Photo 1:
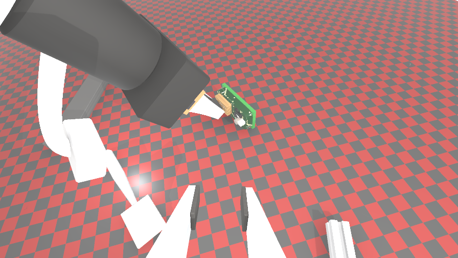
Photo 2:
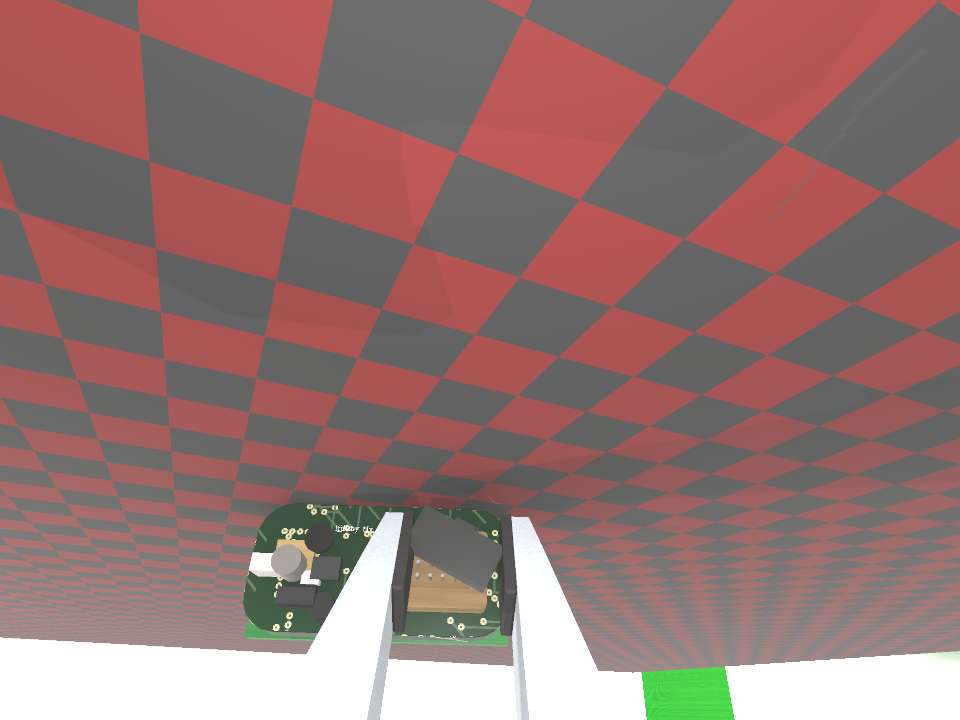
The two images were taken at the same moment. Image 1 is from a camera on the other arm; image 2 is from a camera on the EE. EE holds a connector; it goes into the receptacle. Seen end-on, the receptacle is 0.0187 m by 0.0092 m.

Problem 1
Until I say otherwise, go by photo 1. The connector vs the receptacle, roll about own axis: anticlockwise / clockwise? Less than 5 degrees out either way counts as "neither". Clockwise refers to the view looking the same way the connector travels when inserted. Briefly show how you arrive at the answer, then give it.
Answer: Across its leading end, its midline runs from [214, 98] to [222, 109]
Matched to the receptacle, that would run from [214, 100] to [222, 108]
So it's rolled about 26° clockwise
So: clockwise
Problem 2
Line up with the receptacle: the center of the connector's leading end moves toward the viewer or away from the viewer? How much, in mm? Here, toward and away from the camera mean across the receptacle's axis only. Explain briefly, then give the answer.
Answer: Leading end at [218, 104], receptacle at [221, 105]
Gap along the axis ≈ 0.6 mm
Pushed straight in, it lands at [218, 104]
Its miss has a component of 1.5 px away from the viewer
Scale that way ≈ 0.25 px/mm
Offset = 1.5 / 0.25 = 6.0 mm
So: 6.0 mm toward
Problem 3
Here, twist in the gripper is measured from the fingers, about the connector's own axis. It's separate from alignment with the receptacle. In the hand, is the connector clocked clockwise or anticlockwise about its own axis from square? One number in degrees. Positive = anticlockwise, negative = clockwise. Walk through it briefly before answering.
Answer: Across its leading end, its midline runs from [214, 98] to [222, 109]
Square in the fingers, that would run from [214, 100] to [222, 108]
So it's rolled about 26° clockwise
So: -26
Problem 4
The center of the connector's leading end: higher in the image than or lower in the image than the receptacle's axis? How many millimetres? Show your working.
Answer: Leading end at [218, 104], receptacle at [221, 105]
Gap along the axis ≈ 0.6 mm
Pushed straight in, it lands at [218, 104]
Its miss has a component of 2.6 px toward the top of the picture
Scale that way ≈ 0.77 px/mm
Offset = 2.6 / 0.77 = 3.4 mm
So: 3.4 mm higher
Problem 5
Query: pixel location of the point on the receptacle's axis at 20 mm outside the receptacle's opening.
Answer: [208, 112]
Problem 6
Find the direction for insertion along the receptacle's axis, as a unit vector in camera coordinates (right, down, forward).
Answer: [0.81, -0.49, 0.31]
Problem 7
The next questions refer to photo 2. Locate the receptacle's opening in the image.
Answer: [430, 567]
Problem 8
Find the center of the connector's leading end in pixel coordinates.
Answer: [457, 557]
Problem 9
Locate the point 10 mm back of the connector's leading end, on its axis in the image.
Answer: [455, 549]
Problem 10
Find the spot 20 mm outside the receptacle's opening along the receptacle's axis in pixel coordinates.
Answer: [427, 546]
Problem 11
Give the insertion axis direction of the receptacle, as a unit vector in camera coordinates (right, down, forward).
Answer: [-0.04, 0.53, 0.85]
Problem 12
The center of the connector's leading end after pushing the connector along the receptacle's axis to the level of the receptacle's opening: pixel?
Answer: [457, 558]
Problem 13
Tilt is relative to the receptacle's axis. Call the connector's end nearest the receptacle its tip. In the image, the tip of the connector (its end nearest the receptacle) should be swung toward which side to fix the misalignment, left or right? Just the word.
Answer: left
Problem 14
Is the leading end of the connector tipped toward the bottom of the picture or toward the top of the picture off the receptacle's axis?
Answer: up
